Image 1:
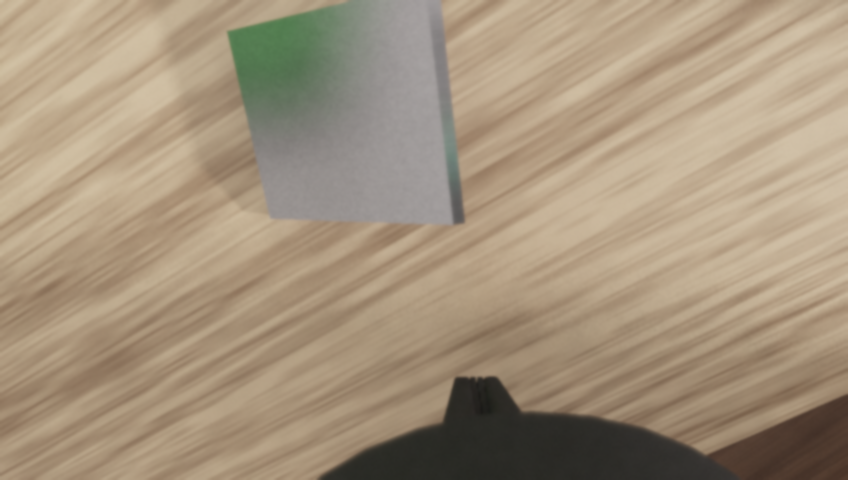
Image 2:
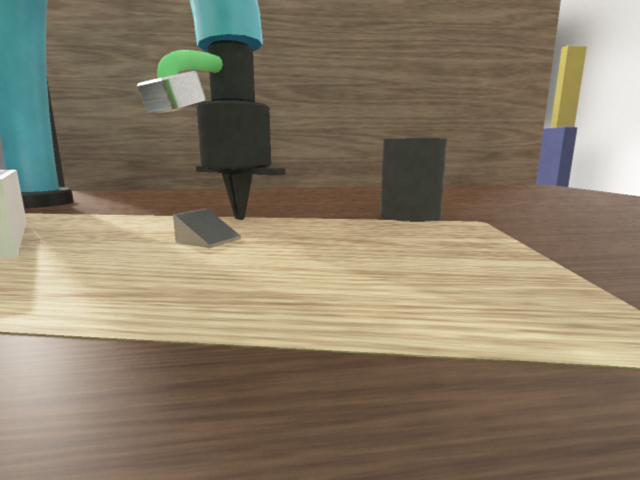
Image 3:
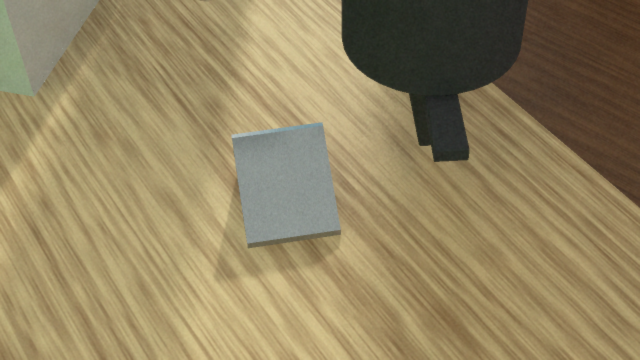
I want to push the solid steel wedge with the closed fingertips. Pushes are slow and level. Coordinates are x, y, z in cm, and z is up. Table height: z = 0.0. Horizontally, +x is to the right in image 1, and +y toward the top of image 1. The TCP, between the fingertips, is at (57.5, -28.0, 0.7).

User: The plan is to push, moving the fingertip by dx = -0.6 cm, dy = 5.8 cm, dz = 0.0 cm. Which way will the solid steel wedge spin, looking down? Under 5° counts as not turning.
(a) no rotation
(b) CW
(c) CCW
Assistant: c
